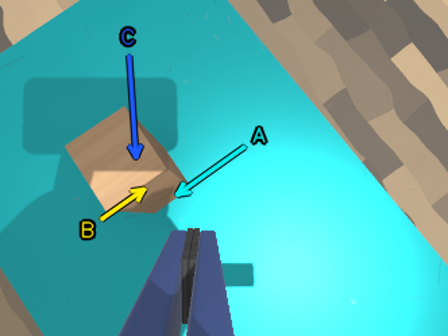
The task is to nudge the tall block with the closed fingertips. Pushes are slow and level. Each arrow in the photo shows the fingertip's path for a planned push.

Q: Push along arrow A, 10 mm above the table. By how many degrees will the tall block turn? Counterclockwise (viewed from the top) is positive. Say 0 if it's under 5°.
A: -43
